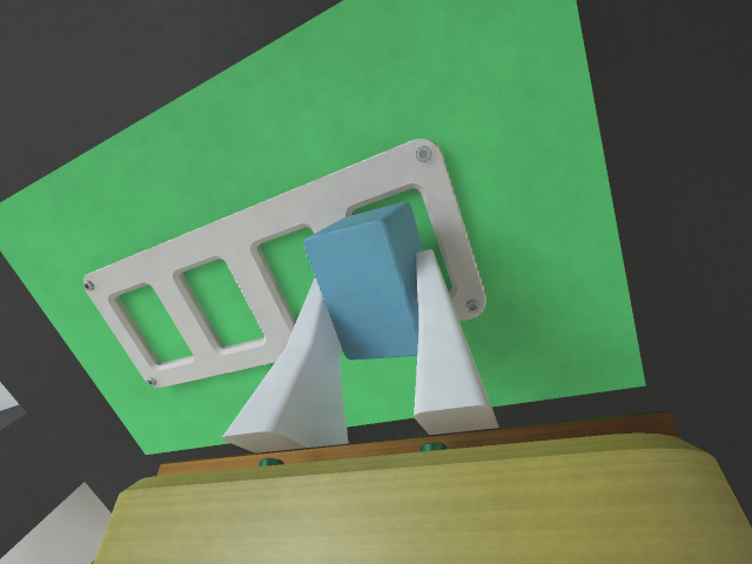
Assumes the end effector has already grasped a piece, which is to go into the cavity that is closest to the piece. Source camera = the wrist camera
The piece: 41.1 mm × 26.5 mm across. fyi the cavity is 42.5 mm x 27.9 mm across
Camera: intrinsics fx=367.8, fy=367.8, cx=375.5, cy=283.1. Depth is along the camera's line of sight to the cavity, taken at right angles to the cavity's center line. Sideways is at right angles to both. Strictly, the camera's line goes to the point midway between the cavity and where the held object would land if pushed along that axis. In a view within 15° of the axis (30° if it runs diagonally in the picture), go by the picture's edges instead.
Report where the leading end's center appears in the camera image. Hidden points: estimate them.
(390,267)
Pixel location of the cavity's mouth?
(401,253)
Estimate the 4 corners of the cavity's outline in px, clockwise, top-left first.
(347,212), (417,186), (453,293), (387,310)
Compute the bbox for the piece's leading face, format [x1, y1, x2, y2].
[340, 202, 439, 321]
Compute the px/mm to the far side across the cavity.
2.5
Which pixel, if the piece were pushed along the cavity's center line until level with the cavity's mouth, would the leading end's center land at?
(397,254)
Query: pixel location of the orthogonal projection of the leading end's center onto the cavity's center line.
(394,266)
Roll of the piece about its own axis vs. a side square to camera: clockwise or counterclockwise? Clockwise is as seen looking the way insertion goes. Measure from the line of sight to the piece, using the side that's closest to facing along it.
clockwise
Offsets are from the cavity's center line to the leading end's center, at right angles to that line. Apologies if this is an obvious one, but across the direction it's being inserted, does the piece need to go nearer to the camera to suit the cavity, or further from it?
nearer
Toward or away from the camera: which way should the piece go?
Toward the camera
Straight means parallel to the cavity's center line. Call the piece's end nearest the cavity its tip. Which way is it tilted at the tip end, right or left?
right
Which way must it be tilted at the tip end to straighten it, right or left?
left
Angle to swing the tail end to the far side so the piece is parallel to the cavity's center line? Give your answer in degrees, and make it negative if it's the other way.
-4
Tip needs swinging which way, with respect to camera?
Away from the camera.
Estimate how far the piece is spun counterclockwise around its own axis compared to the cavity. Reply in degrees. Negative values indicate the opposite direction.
-4
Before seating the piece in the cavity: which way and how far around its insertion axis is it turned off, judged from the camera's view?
clockwise 4°
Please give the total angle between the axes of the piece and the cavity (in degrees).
7
